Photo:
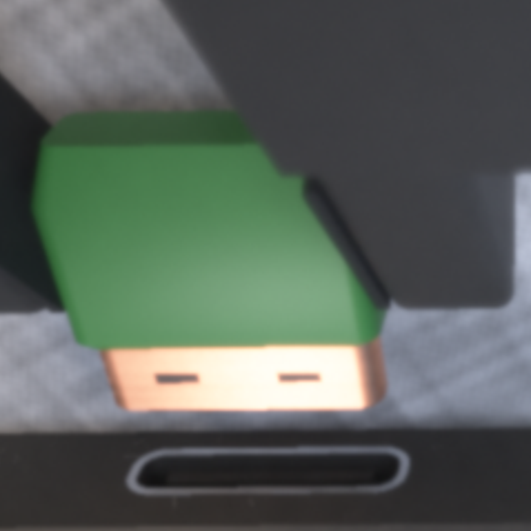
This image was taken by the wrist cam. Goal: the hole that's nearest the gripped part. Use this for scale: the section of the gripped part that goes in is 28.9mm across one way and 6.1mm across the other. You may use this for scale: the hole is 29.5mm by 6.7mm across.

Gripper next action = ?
It's lined up and straight, so push it straight in.
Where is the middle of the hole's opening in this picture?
x=269, y=470
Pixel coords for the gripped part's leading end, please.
x=252, y=394
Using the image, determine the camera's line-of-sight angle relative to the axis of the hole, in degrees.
56
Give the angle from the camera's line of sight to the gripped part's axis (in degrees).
58
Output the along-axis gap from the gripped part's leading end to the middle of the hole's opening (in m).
0.0101
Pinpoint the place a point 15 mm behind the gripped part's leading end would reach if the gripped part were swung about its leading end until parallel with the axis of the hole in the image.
x=223, y=268
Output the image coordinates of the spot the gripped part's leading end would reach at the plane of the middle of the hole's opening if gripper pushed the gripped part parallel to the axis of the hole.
x=270, y=470
